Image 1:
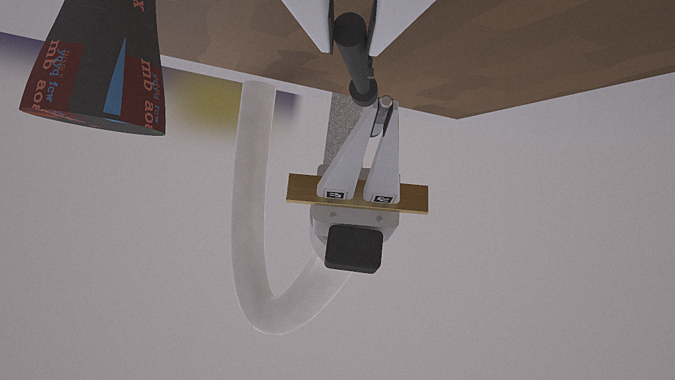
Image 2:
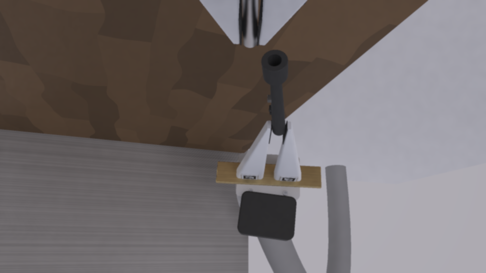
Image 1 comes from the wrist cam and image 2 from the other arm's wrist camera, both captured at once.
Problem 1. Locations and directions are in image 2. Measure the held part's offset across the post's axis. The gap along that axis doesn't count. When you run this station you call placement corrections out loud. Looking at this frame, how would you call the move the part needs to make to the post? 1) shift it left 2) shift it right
1

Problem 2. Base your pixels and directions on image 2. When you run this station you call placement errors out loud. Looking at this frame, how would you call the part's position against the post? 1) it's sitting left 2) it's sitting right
2

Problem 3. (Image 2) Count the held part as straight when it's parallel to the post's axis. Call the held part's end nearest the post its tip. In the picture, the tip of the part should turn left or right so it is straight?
right
